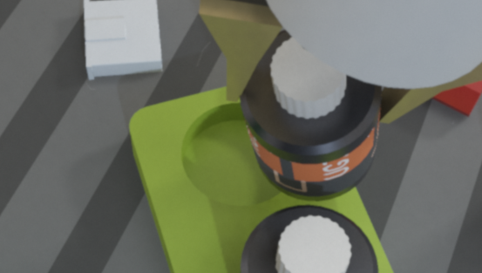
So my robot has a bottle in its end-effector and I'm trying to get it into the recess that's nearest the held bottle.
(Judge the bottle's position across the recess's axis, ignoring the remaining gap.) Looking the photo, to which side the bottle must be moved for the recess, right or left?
Left
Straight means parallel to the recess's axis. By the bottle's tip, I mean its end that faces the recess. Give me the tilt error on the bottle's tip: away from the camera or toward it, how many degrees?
Away from the camera, 11°
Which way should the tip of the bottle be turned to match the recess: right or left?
Left
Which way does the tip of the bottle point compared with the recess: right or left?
Right
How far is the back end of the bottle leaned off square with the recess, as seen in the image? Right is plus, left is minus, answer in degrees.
-7°
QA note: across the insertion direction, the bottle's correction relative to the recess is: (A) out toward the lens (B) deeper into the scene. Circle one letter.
B
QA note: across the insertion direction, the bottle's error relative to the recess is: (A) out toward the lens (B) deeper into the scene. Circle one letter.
A
